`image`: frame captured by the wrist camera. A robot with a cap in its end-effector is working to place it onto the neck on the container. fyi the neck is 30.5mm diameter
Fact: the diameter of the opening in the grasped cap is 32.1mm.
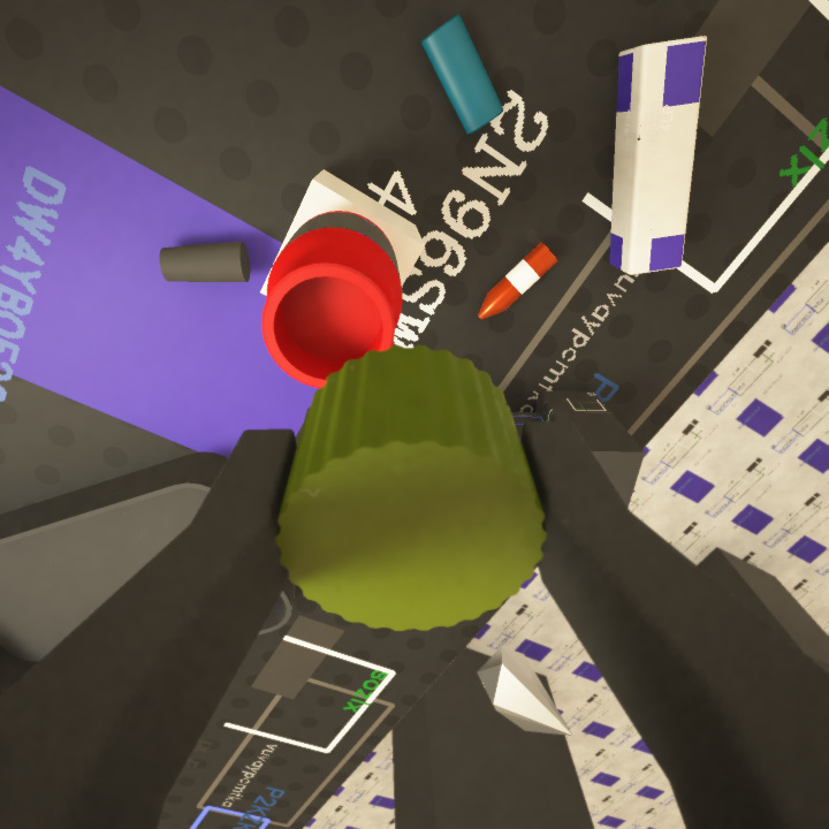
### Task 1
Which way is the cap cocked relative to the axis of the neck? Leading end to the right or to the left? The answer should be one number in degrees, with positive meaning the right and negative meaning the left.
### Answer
2
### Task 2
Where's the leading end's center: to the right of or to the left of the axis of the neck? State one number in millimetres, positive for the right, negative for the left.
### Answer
16.8
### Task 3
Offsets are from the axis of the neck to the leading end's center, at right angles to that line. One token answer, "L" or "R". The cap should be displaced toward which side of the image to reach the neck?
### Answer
L
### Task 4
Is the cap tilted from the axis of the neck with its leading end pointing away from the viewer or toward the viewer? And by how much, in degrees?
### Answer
Toward, 5°
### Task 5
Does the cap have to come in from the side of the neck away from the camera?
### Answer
Yes
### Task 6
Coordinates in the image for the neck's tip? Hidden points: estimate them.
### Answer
(328, 330)
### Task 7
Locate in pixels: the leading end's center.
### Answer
(408, 438)
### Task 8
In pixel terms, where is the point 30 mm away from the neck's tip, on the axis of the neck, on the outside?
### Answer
(317, 386)
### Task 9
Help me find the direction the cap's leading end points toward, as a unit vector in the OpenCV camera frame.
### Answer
[-0.02, -0.55, 0.83]
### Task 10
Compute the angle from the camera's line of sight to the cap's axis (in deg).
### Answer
36°
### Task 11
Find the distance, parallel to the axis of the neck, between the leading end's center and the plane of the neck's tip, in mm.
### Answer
35.3 mm
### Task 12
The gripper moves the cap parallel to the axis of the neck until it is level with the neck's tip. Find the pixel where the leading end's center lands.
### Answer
(400, 363)
